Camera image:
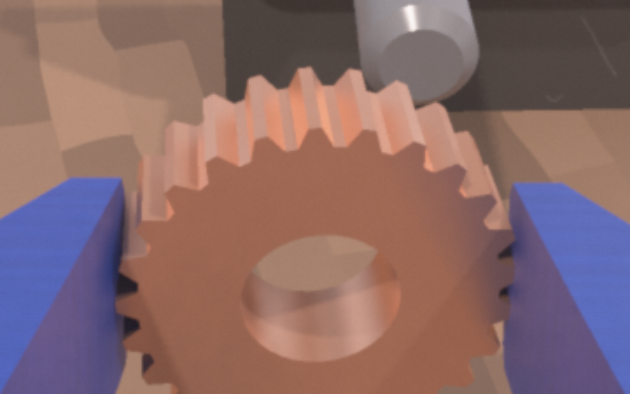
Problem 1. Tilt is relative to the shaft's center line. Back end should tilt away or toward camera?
away

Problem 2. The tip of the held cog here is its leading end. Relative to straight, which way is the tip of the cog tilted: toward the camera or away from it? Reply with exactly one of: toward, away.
away

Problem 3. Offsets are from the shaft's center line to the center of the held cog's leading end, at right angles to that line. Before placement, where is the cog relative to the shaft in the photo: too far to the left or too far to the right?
It's too far to the left.

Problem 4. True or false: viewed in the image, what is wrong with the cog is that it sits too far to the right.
False

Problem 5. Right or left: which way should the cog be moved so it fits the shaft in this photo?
right

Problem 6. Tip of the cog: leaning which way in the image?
Left

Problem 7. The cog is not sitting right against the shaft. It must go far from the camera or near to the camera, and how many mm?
Far from the camera, by 2 mm.

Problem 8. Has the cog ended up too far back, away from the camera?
No

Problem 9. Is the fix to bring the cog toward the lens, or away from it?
Away from the lens, 2 mm.
